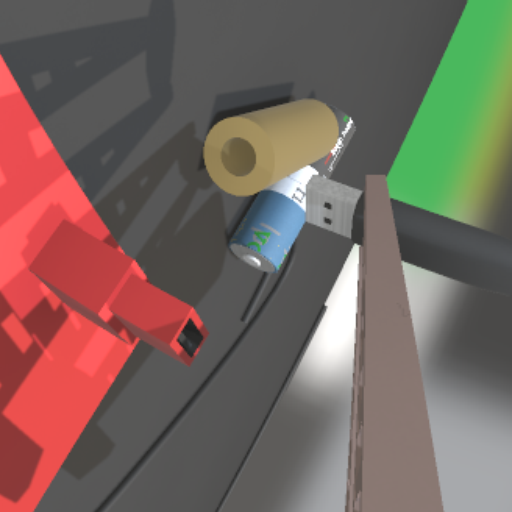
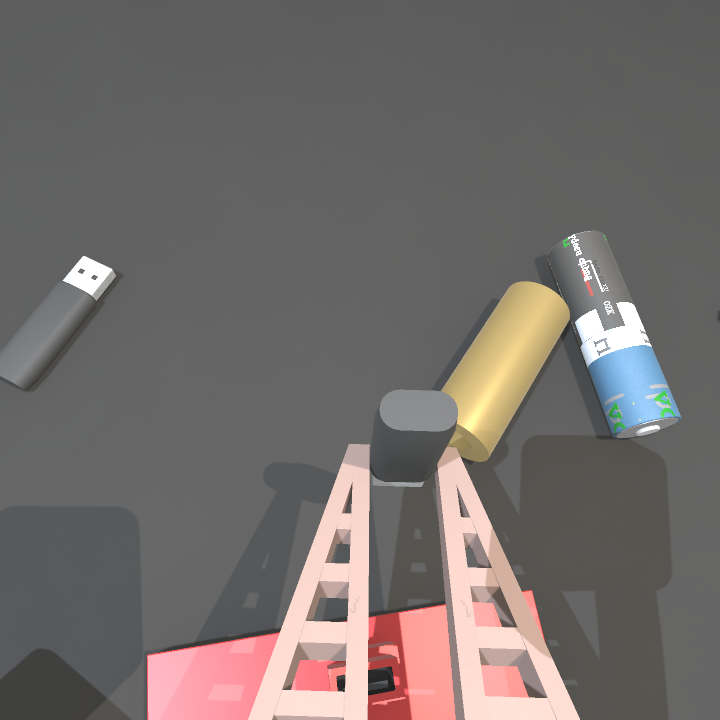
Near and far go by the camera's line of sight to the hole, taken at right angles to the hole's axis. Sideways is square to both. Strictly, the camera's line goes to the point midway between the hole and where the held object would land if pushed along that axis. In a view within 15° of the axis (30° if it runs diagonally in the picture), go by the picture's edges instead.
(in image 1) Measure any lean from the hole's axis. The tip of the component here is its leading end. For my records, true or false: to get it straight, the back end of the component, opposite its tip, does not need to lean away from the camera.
False
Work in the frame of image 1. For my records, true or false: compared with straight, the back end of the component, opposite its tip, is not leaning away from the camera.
True
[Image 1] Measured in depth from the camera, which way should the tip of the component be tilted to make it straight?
Toward the camera
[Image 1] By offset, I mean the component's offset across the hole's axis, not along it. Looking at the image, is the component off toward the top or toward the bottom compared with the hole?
It's off toward the top of the image.
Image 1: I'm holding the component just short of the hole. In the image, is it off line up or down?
up
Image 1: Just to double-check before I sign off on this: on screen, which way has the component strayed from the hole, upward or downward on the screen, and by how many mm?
Upward, 35.5 mm
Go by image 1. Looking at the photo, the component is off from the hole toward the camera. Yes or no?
No
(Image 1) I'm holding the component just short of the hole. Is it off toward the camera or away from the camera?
It's off away from the camera.
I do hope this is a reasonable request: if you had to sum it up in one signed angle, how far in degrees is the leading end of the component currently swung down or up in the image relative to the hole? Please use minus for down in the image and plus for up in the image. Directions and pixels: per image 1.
-1.8°
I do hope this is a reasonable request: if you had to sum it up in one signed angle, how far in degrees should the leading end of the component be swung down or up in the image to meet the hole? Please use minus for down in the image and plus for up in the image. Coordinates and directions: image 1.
+1.8°
